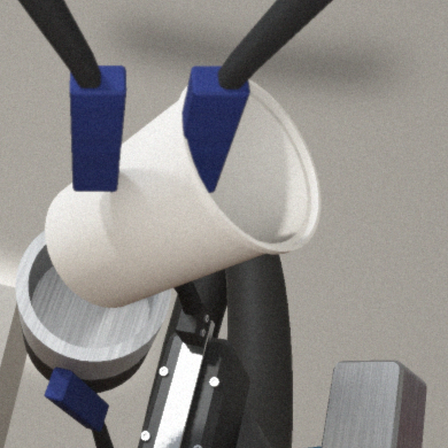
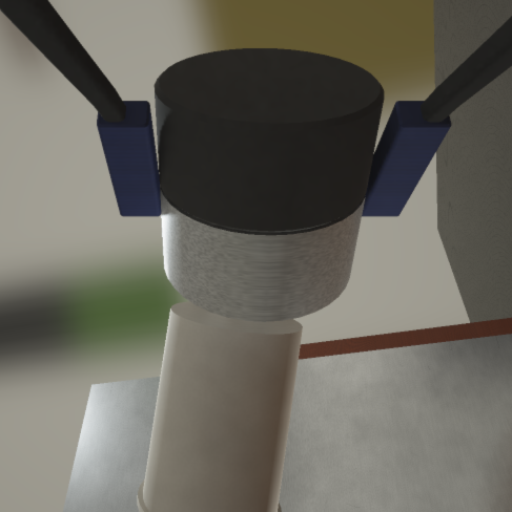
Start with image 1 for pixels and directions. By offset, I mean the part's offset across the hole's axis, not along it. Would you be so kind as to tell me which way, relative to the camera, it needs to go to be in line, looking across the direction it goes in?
Toward the camera
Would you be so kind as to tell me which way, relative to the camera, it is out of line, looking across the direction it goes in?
Away from the camera
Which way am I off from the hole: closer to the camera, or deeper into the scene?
Deeper into the scene.
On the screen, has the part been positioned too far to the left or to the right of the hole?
It has been positioned too far to the right.
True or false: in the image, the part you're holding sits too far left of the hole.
False
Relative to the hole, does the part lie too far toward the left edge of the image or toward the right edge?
It lies too far toward the right edge.
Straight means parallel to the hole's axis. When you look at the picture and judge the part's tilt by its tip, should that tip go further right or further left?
The tip should go further right.
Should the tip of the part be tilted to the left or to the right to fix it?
The tip should be tilted to the right.
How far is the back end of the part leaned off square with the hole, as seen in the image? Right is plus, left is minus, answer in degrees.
31°
